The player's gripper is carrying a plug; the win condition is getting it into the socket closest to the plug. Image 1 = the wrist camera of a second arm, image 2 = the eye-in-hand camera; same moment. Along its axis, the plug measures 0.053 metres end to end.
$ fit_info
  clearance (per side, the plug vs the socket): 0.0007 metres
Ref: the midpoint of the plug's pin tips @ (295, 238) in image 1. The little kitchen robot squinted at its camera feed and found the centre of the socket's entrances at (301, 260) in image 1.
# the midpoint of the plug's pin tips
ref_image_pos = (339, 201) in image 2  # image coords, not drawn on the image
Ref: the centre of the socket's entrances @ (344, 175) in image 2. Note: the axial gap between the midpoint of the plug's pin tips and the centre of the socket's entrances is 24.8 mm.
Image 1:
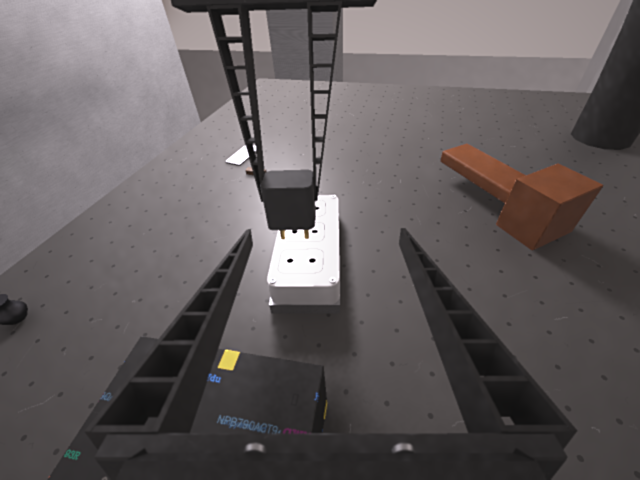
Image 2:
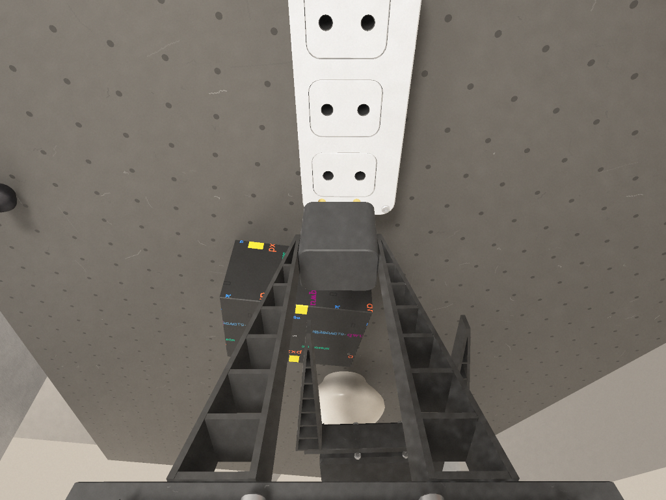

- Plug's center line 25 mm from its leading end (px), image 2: (338, 230)
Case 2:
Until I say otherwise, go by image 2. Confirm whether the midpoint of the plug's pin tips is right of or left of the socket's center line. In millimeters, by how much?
2.6 mm left
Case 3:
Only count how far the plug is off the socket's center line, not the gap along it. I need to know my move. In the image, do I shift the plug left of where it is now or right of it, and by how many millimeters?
Right of it, 2.6 mm
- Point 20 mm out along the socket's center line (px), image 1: (299, 242)
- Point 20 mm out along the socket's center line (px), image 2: (344, 195)
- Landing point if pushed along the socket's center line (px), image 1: (298, 261)
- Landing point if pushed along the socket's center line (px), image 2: (339, 177)
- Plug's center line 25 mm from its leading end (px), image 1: (291, 212)
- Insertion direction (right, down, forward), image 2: [0.02, -0.68, 0.73]
